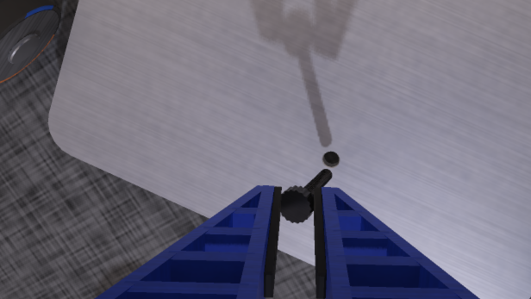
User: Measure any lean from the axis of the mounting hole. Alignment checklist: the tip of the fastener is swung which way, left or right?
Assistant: right
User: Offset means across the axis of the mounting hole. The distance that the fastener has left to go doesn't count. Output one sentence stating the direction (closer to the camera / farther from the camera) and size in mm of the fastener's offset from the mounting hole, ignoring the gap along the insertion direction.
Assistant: The fastener is 2.0 mm farther from the camera.
